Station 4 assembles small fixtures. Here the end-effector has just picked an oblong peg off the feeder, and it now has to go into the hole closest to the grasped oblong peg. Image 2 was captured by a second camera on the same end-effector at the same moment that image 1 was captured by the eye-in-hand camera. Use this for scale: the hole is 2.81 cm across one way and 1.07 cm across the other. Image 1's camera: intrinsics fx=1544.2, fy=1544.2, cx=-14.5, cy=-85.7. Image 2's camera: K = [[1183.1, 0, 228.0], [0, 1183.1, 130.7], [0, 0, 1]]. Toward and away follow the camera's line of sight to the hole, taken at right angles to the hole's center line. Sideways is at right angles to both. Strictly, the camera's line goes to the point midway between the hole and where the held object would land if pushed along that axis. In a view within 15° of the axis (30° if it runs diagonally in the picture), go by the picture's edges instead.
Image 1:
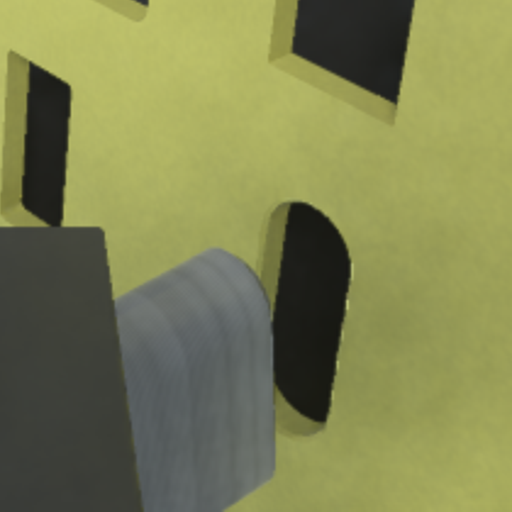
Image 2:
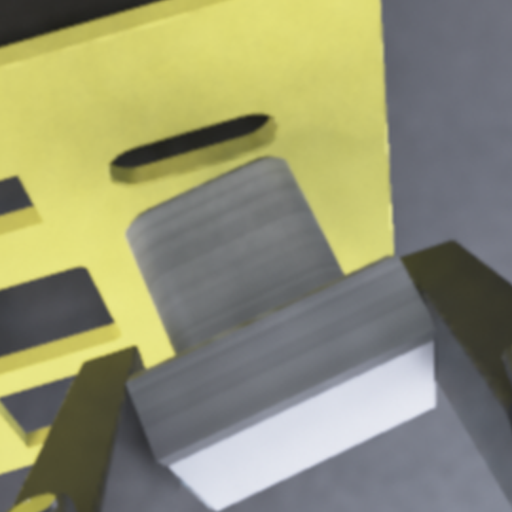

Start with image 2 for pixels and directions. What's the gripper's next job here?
Tilt the oblong peg's back end 7.9 degrees left and 6.8 degrees toward the camera, pivoting on its leading end. Roll it 3.5 degrees clockwise, as seen from its back end. Shift the oblong peg 1.3 mm away from the camera. Then slide it straight in.
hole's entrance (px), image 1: [294, 322]
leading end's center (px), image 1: [246, 362]
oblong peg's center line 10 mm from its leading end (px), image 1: [168, 408]
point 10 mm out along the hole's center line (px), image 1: [230, 361]
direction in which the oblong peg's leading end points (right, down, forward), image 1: [0.83, -0.31, 0.46]
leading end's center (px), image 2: [204, 194]
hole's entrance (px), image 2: [194, 151]
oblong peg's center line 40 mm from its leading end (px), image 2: [313, 429]
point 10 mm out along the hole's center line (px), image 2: [208, 202]
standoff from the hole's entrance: 9.1 mm
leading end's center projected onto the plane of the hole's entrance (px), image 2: [190, 147]
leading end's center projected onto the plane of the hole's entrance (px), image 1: [304, 325]
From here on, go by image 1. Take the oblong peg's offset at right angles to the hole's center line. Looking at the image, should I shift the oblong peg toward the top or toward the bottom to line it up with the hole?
Shift it toward the top of the image.
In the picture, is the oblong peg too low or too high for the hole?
It's too low in the picture.
